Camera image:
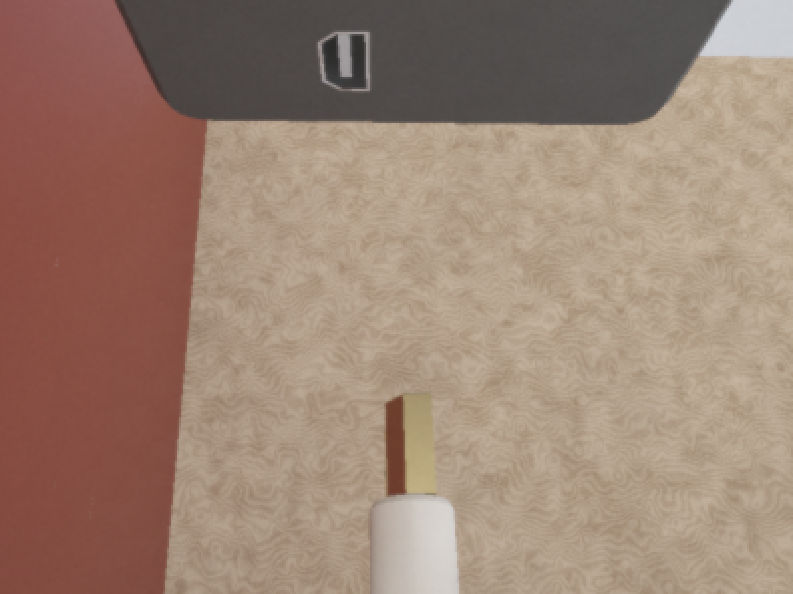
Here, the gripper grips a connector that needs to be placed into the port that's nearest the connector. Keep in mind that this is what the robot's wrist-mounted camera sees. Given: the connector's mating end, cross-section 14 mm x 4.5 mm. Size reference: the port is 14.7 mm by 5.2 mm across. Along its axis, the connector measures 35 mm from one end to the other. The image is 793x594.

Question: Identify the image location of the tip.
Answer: (406, 416)
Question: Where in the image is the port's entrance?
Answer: (344, 62)
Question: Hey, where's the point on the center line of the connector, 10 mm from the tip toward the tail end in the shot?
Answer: (410, 527)
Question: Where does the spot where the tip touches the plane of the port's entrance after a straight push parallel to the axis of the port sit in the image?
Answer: (405, 78)
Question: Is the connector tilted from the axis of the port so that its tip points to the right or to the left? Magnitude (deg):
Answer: Left, 1°
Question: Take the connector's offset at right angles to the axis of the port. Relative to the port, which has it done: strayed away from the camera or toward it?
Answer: away
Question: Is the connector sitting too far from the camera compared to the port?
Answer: Yes
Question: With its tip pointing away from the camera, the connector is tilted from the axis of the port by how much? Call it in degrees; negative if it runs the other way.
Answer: 11
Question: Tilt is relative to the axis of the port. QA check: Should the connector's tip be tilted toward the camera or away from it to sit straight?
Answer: The tip should be tilted 11° toward the camera.
